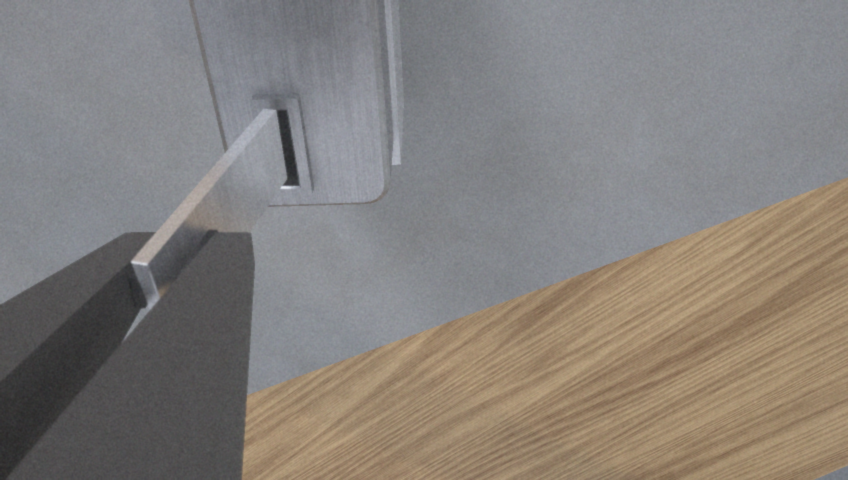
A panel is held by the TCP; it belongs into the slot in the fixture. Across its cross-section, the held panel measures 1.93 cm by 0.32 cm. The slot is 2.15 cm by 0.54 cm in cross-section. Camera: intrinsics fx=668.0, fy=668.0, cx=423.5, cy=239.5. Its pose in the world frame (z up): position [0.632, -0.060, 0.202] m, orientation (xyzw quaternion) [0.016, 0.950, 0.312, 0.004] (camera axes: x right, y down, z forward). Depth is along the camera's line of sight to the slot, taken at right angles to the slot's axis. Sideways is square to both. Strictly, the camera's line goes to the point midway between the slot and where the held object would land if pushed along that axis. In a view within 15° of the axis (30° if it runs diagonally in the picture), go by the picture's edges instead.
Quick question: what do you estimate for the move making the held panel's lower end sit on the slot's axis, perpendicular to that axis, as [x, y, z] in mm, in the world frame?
[-0.3, 3.7, 0.0]
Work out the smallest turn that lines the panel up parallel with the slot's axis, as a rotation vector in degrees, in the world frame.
[2, -13, 0]
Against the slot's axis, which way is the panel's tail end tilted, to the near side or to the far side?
Far side
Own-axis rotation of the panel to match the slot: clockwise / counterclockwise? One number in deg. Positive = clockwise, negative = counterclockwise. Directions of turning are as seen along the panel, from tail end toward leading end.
-1.9
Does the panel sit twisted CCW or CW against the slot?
It sits twisted 1.9° CW.
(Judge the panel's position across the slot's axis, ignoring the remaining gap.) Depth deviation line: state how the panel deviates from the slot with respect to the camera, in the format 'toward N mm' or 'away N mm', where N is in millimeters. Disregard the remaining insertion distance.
toward 3 mm
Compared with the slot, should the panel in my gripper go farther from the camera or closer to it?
It should go farther from the camera.
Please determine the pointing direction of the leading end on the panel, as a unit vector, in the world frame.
[-0.23, -0.04, -0.97]
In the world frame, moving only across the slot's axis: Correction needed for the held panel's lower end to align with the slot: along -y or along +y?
+y
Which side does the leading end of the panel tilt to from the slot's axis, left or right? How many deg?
Right, 10.8°
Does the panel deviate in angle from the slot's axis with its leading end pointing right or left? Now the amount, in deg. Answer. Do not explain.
Right, 10.8°
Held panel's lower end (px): (276, 144)
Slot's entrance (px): (282, 150)
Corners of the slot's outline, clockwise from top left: (264, 111), (286, 111), (299, 186), (278, 187)
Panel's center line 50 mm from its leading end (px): (171, 280)
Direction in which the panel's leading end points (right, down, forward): [0.22, -0.62, 0.76]
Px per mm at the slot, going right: 4.1
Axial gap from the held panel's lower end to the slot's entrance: 4 mm
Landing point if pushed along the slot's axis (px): (278, 137)
